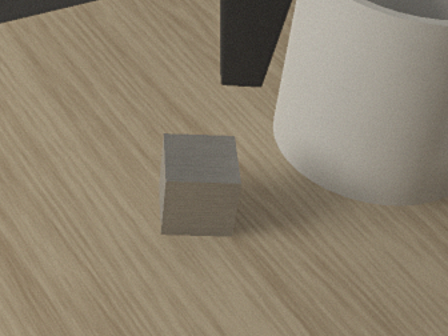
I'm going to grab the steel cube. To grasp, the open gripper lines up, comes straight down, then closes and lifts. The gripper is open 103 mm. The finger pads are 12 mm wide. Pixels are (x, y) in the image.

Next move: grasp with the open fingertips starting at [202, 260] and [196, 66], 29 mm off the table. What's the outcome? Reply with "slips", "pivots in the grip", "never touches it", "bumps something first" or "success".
never touches it
